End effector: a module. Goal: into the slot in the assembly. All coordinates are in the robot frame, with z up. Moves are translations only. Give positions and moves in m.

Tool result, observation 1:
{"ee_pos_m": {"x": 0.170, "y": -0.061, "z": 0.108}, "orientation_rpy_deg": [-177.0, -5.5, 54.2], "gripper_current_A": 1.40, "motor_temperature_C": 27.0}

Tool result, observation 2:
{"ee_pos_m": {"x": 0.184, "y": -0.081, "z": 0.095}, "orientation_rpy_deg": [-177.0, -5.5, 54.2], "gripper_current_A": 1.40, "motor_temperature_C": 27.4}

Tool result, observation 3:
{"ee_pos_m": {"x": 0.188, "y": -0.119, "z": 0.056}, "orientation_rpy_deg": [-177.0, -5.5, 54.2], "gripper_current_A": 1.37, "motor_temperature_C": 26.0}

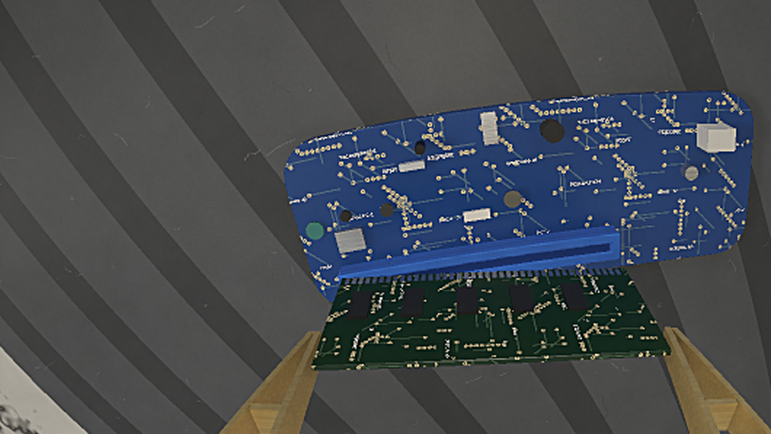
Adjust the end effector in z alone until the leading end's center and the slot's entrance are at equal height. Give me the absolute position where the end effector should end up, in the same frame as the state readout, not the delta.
{"x": 0.188, "y": -0.119, "z": 0.043}
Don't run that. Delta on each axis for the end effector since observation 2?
{"x": 0.004, "y": -0.038, "z": -0.039}
